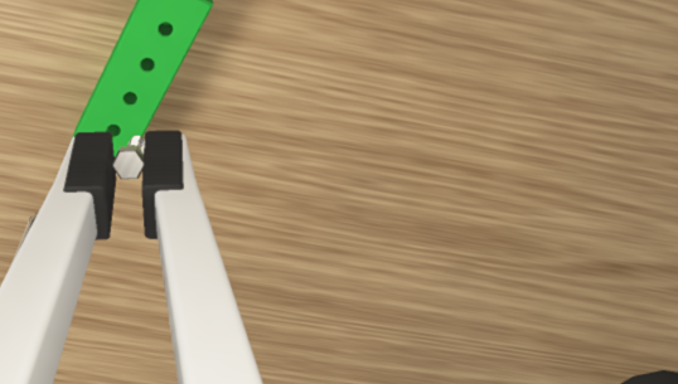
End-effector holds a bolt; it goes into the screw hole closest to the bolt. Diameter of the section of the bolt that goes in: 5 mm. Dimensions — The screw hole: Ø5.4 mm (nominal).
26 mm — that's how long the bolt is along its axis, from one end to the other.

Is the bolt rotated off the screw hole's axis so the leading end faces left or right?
right
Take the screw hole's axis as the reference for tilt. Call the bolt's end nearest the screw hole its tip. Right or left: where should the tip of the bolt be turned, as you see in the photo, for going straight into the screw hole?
left
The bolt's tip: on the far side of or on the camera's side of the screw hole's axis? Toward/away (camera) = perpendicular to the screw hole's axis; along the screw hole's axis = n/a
far side
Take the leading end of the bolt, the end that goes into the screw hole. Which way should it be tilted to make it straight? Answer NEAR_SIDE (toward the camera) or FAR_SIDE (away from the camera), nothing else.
NEAR_SIDE
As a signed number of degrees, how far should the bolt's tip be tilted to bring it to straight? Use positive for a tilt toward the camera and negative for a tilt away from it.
+15°
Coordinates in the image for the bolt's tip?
[137, 143]
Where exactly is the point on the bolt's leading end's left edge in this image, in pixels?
[129, 142]
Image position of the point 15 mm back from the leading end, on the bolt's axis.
[132, 154]
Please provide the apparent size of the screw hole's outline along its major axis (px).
14
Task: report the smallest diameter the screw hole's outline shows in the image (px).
13
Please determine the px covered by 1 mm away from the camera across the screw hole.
2.4
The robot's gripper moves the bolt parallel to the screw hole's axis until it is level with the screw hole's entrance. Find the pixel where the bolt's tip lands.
[147, 70]
